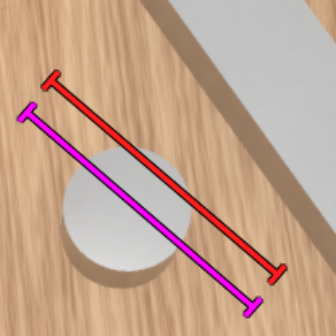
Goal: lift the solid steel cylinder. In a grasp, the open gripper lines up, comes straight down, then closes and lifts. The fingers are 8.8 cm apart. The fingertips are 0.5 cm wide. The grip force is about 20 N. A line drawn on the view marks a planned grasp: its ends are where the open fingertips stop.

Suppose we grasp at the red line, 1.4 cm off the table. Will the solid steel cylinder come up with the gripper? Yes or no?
No
